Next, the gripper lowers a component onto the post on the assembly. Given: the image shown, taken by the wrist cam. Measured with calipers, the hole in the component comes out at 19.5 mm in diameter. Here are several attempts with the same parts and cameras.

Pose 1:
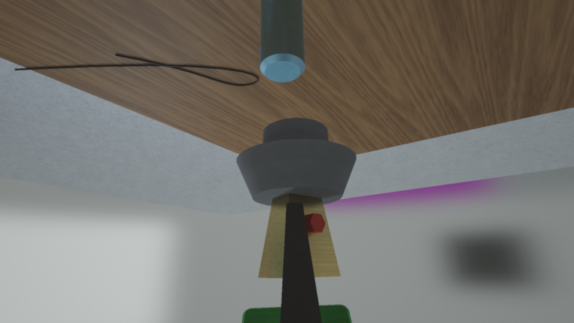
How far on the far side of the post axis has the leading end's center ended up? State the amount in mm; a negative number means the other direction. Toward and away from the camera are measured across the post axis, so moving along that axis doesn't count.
-3

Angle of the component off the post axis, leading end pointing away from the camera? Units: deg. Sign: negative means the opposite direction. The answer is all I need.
0.9
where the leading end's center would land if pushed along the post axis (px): (293, 67)
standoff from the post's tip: 29 mm

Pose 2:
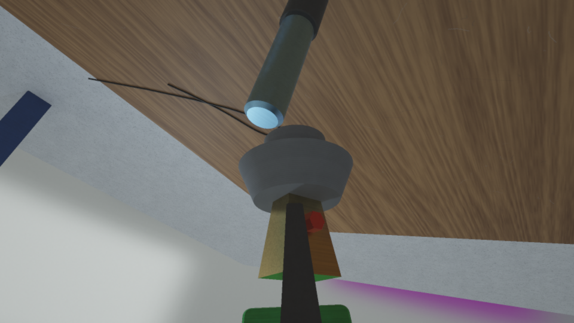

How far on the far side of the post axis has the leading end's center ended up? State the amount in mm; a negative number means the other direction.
-13
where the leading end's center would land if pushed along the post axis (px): (303, 114)
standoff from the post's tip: 14 mm

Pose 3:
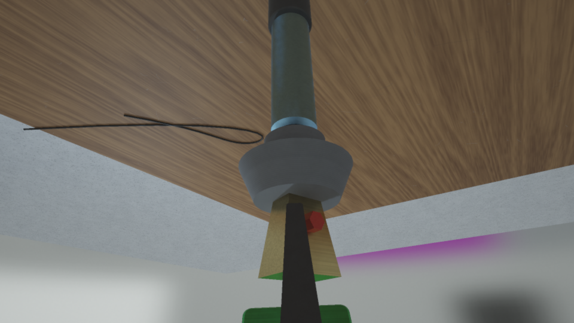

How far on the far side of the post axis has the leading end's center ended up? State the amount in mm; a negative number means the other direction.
0

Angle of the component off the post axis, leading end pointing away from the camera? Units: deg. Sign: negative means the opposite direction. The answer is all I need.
0.0
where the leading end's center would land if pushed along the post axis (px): (294, 134)
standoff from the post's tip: 4 mm

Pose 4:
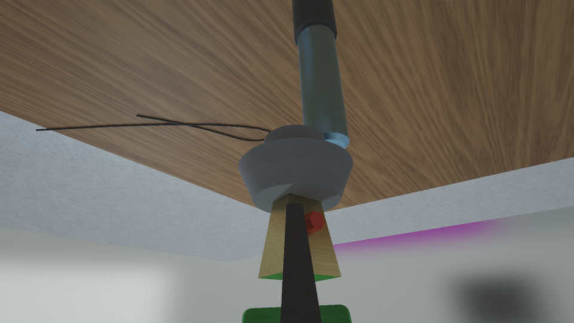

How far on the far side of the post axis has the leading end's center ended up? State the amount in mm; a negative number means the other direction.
-9

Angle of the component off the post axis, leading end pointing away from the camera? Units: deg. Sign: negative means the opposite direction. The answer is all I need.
2.2
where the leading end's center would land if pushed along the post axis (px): (294, 140)
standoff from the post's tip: 1 mm
